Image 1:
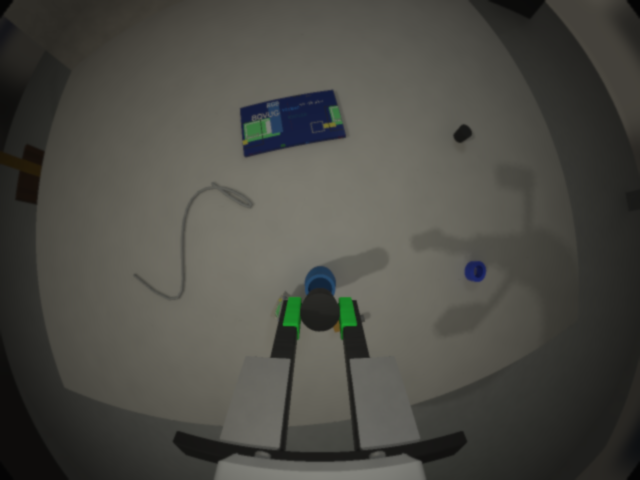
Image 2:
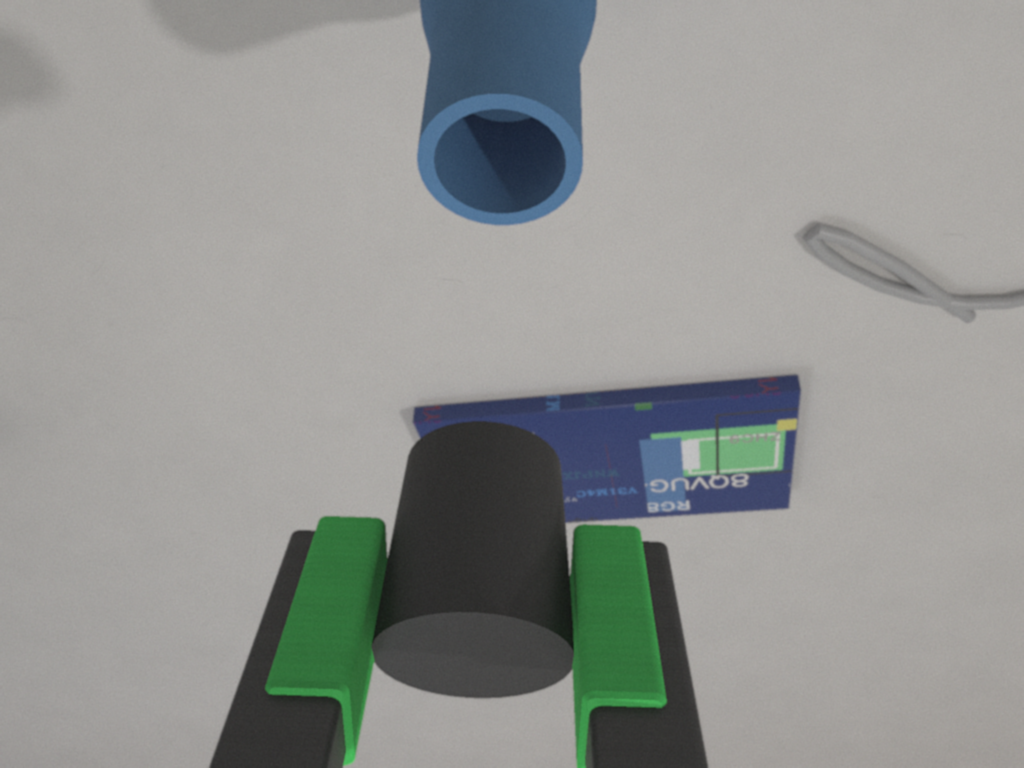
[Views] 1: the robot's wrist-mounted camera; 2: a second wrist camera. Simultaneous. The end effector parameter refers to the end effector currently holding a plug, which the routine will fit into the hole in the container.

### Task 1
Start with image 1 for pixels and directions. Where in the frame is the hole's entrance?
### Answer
(320, 289)
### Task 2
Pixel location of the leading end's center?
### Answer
(320, 302)
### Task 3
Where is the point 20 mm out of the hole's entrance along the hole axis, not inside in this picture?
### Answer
(320, 292)
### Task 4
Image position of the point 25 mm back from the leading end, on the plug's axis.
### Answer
(320, 312)
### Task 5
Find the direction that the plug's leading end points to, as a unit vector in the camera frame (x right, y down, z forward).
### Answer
[0.00, 0.02, 1.00]
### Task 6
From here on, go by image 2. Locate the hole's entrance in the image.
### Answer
(499, 164)
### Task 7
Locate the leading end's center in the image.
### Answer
(484, 468)
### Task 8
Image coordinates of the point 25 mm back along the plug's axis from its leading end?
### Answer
(474, 641)
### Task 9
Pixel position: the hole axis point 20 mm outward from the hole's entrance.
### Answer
(495, 244)
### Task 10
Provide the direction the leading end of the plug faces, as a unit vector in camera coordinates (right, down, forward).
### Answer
[0.03, -0.77, 0.64]
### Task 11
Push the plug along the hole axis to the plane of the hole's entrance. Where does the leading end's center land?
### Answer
(500, 163)
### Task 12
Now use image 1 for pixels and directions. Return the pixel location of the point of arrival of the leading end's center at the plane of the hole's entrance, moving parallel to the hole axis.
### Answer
(320, 289)
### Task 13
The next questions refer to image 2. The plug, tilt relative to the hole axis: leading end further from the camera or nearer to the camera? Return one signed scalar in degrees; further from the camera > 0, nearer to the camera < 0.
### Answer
3
